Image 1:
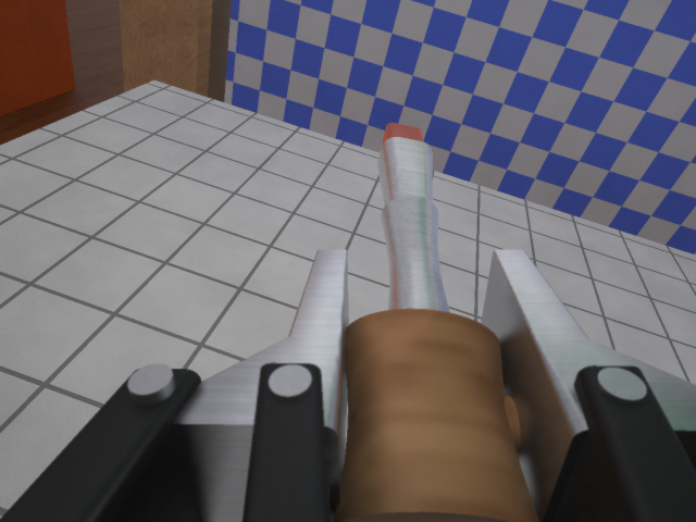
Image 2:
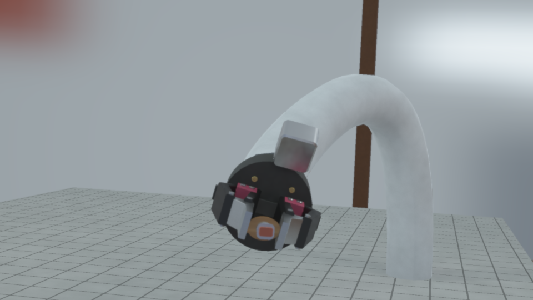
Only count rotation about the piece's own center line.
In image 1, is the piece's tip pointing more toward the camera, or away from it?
away
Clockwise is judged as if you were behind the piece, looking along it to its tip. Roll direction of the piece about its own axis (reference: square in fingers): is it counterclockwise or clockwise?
clockwise
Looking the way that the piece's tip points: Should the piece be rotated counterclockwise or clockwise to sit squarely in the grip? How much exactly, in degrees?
counterclockwise, 12°
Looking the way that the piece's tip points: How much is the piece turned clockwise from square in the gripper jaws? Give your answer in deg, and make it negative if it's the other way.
12
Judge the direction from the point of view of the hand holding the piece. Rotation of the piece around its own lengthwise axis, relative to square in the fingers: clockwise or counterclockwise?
clockwise
